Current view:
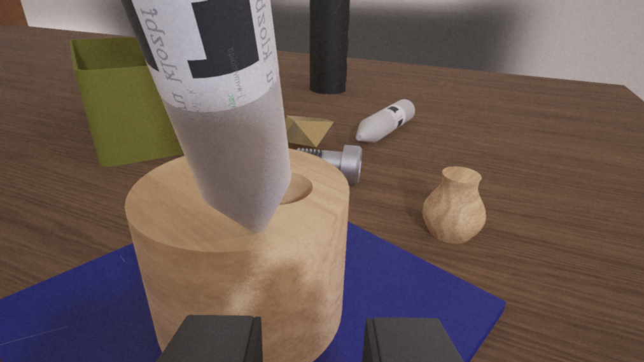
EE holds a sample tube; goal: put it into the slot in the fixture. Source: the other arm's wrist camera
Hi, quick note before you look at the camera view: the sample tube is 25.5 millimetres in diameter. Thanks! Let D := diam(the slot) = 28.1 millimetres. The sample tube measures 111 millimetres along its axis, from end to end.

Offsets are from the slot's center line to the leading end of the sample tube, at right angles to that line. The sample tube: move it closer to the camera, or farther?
Farther
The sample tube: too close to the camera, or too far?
Too close
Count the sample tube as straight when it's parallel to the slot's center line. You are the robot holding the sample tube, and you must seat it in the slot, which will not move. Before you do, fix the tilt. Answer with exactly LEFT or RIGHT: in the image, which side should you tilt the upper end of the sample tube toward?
RIGHT
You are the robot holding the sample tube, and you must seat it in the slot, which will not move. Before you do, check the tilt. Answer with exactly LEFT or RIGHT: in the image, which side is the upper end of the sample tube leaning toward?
LEFT
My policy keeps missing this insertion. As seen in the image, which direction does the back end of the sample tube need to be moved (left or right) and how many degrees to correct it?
Right, 6 degrees
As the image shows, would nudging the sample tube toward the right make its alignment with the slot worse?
No
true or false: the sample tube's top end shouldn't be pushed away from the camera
false
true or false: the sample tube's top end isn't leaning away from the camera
true
